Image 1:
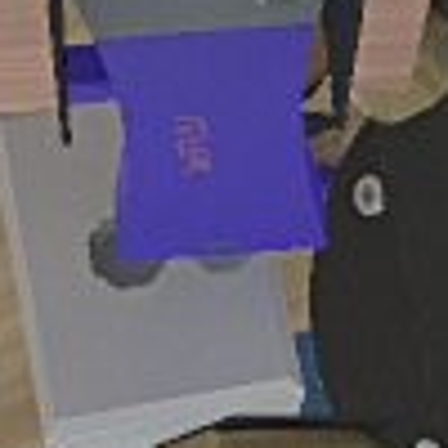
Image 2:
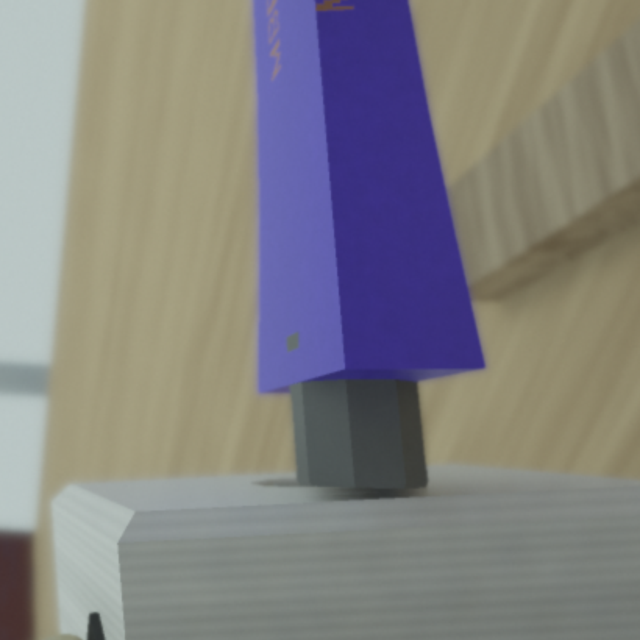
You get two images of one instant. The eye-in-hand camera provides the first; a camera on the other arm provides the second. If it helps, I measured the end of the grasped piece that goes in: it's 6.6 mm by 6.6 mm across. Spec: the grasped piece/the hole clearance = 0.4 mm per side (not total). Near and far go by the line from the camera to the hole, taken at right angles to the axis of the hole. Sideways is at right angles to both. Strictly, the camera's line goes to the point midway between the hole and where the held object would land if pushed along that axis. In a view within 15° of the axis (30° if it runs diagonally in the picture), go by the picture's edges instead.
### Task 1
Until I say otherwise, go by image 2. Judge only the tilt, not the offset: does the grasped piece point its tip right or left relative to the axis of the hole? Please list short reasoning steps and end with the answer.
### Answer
Tip at (360, 486)
20 mm back along its center line: (332, 162)
If it were straight, that would be at (319, 159)
The difference has a component of 13.3 px right
At about 17.27 px/mm, that's 13.3 / 17.27 = 0.8 mm
Its tail end leans asin(0.8 / 20) = 2° that way, so its tip points left
So: left
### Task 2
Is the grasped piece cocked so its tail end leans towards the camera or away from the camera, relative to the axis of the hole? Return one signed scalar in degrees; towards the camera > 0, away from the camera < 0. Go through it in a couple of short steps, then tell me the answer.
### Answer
If it were straight, the grasped piece would be seen about 85° from end-on
It's seen about 89° from end-on
Its tail end leans 89 - 85 = 4° away from the camera, so its tip points towards the camera
So: -4
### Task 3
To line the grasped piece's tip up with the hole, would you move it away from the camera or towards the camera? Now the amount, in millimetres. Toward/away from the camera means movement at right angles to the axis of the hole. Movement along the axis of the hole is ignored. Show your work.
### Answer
Image 2: tip at (360, 486), hole at (314, 481)
Image 1: tip at (221, 241), hole at (127, 249)
Let g be the gap along the axis, d the offset away from image 2's camera, and s the offset to the right in image 2
s ≈ 2.7 mm
In image 2 it looks -0.3 mm out along the axis: 1.0 g + 0.08 d = -0.3
In image 1 it looks 9.1 mm across the axis (right is positive): -0.96 d + 0.27 s = 9.1
Solving: g = 0.4 mm, d = -8.7 mm
So: 8.7 mm away
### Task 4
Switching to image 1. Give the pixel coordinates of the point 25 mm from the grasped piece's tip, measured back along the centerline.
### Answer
(214, 148)
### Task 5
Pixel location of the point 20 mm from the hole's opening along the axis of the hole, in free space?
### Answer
(124, 189)
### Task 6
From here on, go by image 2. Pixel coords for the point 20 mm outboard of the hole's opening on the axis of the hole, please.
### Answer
(280, 197)
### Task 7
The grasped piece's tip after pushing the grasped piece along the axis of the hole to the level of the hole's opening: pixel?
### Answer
(361, 493)
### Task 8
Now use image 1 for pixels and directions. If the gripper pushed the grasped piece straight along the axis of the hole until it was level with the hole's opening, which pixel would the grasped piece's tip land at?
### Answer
(221, 242)
